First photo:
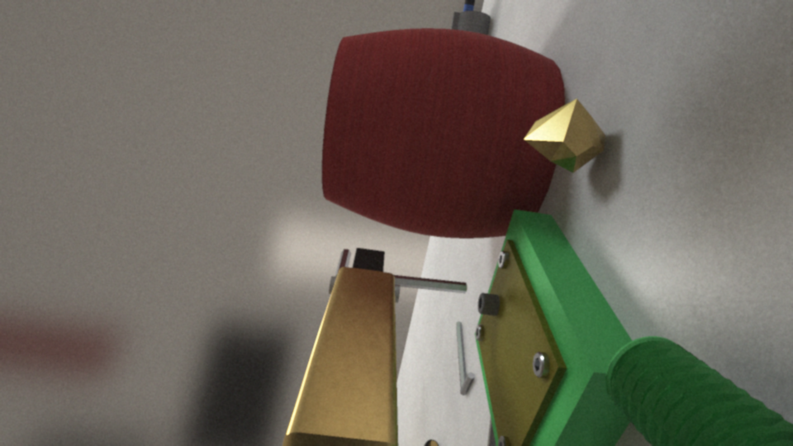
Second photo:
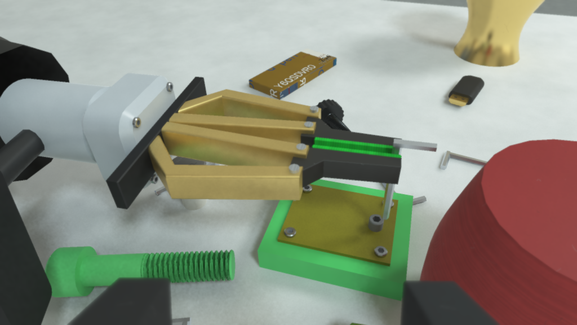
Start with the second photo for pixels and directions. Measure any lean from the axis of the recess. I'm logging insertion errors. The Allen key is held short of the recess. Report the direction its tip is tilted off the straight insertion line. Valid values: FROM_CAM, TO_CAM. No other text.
TO_CAM

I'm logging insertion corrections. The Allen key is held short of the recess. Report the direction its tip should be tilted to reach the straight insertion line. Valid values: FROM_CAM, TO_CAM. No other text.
FROM_CAM

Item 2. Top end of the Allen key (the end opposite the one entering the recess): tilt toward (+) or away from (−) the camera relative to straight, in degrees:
-2°

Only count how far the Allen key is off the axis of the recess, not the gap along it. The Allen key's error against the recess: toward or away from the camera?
Toward

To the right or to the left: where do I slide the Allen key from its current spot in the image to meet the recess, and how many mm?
To the left, 4 mm

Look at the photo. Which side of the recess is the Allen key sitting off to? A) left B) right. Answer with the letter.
B

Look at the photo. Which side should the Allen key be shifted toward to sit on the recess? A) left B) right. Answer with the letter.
A
